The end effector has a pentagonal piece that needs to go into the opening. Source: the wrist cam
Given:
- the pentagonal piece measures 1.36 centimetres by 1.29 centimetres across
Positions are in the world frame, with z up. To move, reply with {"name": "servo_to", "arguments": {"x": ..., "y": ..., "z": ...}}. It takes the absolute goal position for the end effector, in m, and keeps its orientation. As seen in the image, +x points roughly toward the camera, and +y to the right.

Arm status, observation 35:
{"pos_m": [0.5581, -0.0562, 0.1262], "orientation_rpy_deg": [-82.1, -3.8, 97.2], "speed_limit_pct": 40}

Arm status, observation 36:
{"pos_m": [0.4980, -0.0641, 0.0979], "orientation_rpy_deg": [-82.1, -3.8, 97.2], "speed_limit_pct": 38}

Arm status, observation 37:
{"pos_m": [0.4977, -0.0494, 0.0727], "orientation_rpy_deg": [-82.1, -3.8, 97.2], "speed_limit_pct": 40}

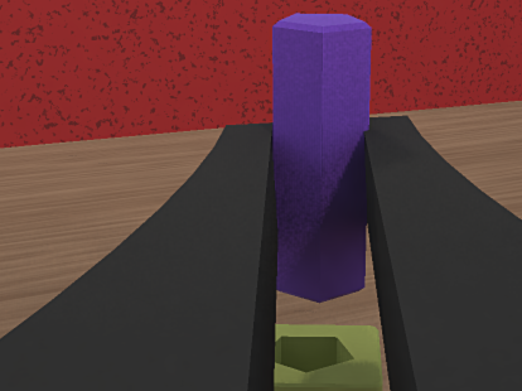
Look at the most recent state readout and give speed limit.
40%
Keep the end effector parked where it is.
{"name": "servo_to", "arguments": {"x": 0.4977, "y": -0.0494, "z": 0.0727}}
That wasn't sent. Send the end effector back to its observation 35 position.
{"name": "servo_to", "arguments": {"x": 0.5581, "y": -0.0562, "z": 0.1262}}
